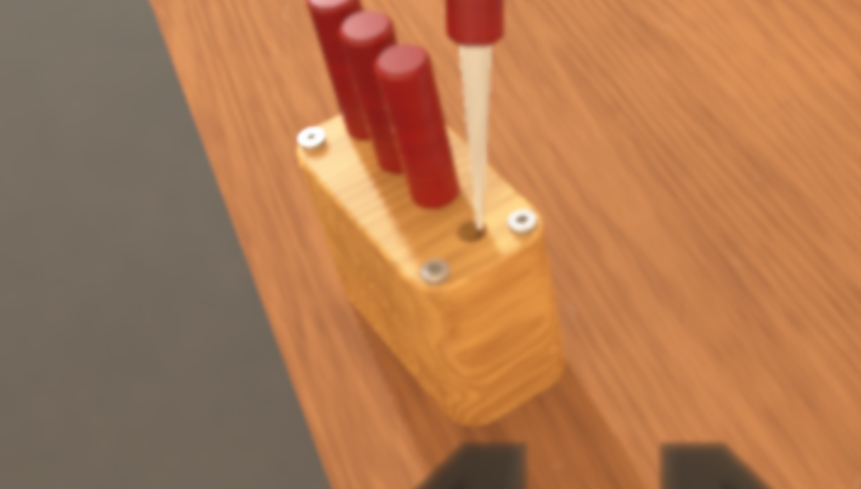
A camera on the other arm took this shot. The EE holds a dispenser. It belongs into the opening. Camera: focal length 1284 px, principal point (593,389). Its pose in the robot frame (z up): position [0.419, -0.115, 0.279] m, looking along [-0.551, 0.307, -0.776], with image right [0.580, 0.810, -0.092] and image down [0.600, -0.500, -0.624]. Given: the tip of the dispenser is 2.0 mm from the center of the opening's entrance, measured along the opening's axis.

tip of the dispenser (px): (479,227)
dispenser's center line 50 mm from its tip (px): (474,2)
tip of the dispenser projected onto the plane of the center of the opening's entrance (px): (481,234)
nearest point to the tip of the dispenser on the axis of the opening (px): (470,224)
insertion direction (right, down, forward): [0.09, 0.62, 0.78]
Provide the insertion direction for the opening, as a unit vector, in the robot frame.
[0.00, 0.00, -1.00]
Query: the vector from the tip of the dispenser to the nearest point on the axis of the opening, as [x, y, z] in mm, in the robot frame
[-2.1, -1.0, 0.0]
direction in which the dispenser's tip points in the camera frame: [-0.03, 0.79, 0.61]
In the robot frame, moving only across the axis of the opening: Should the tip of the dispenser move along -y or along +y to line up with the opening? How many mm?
-y, 1 mm
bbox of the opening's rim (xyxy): [456, 220, 487, 242]
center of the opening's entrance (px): (472,231)
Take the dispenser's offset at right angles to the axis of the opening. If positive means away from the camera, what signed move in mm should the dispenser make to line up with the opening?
+2 mm
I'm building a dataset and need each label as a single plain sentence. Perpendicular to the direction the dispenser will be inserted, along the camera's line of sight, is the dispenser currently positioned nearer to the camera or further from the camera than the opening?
It is positioned nearer to the camera.
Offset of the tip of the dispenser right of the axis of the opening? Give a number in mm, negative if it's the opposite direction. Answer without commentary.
2
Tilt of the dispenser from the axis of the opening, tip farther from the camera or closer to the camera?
closer
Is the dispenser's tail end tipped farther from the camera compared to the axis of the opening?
yes
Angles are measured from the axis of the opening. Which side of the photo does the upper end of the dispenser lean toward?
The right.
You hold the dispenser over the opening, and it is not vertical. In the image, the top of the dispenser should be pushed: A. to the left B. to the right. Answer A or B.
A
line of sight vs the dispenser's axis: 59°
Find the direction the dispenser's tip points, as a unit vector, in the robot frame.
[0.12, -0.24, -0.96]
